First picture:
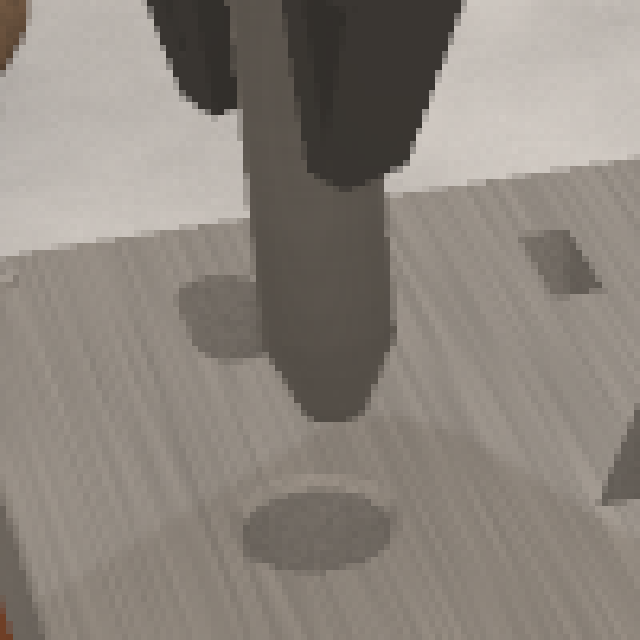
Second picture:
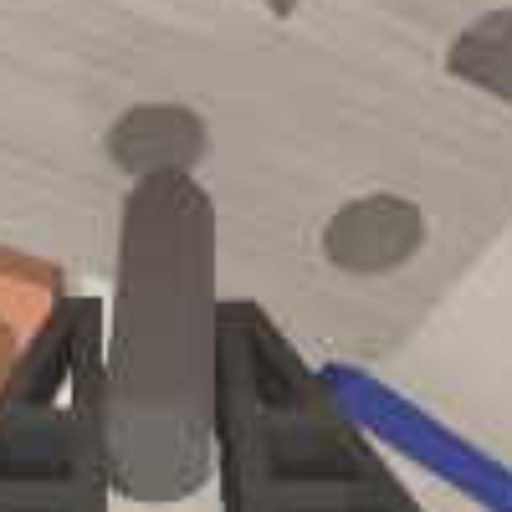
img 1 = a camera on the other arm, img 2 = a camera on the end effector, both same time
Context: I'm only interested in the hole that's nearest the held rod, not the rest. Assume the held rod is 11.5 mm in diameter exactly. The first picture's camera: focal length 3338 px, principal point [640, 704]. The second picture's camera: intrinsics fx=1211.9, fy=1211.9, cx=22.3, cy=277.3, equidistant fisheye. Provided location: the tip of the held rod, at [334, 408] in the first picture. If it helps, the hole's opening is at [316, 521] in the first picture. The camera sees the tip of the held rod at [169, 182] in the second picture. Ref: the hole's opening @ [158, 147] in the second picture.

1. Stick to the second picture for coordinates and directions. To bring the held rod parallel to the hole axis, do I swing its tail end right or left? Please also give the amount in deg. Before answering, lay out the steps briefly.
Leading end at [169, 182]
30 mm back along its center line: [161, 336]
If it were straight, that would be at [186, 346]
The difference has a component of 22.9 px left
At about 9.06 px/mm, that's 22.9 / 9.06 = 2.5 mm
Its tail end leans asin(2.5 / 30) = 5° that way, so its leading end points right
So: 5° right
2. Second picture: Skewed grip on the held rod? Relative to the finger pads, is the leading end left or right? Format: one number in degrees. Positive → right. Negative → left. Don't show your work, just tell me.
5
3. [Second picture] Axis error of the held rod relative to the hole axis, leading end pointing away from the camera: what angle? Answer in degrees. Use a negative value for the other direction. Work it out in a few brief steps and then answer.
If it were straight, the held rod would be seen about 37° from end-on
It's seen about 34° from end-on
Its tail end leans 37 - 34 = 3° closer to the camera, so its leading end points farther from the camera
So: 3
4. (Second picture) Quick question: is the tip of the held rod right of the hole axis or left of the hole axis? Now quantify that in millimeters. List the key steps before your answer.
Leading end at [169, 182], hole at [158, 147]
Gap along the axis ≈ 11.1 mm
Pushed straight in, it lands at [164, 133]
Its miss has a component of 7.3 px right
Scale that way ≈ 7.28 px/mm
Offset = 7.3 / 7.28 = 1.0 mm
So: 1.0 mm right
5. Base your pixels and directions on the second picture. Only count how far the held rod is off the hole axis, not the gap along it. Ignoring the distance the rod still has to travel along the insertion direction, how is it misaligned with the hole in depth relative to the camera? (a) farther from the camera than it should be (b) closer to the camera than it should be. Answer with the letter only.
b
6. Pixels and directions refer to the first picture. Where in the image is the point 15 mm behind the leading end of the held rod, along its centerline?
[321, 249]
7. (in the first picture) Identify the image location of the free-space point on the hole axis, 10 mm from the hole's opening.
[309, 426]
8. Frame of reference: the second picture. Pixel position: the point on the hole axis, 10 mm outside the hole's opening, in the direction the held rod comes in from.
[162, 191]
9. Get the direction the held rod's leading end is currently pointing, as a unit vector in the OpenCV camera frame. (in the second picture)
[0.12, -0.62, 0.77]
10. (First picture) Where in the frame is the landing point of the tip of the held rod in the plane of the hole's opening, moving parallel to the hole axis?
[341, 514]
